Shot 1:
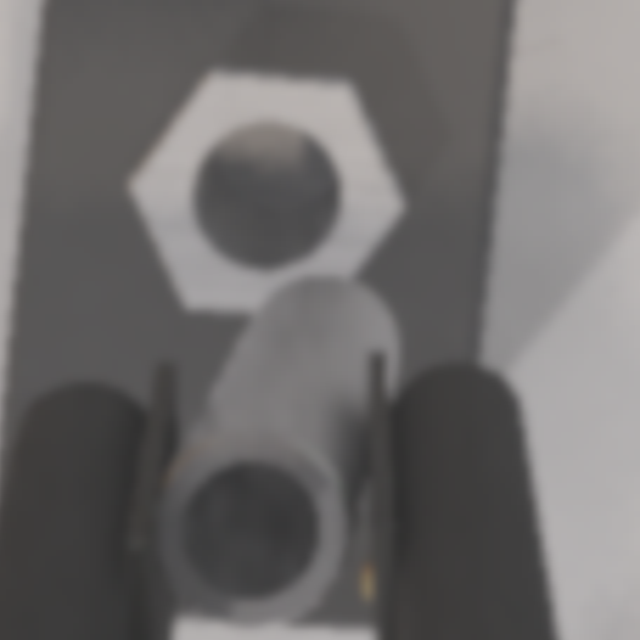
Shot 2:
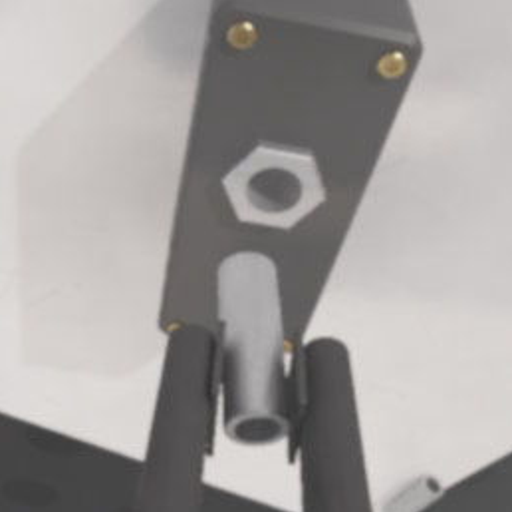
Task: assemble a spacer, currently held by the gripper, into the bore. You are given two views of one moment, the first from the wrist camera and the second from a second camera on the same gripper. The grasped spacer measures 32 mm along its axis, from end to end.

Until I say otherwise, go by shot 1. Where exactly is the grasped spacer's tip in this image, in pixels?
[321, 350]
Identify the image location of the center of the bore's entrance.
[267, 196]
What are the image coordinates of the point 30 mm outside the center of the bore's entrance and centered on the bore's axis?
[236, 305]
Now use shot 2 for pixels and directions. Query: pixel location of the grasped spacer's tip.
[246, 272]
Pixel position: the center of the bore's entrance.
[273, 191]
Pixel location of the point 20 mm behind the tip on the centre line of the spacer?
[253, 365]
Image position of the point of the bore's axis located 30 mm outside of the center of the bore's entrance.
[274, 296]
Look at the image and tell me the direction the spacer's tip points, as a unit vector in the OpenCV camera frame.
[-0.02, -0.74, 0.67]
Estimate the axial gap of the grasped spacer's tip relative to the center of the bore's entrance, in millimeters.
28.3
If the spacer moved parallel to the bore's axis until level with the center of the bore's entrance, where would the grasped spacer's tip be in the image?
[249, 174]
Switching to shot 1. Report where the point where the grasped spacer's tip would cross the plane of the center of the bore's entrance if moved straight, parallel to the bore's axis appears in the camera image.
[335, 239]
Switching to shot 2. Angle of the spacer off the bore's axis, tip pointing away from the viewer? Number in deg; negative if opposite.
-2
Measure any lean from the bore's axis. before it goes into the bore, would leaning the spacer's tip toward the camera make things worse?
yes
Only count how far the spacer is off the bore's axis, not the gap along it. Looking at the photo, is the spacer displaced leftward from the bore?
Yes
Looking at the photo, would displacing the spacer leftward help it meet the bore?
No
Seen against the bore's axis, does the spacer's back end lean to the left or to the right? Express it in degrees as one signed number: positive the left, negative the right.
-4
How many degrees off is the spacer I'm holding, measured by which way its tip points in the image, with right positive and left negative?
-4°
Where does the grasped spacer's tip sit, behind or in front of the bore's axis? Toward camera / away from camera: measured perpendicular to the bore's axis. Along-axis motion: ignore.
in front
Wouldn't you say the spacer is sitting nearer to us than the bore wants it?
Yes
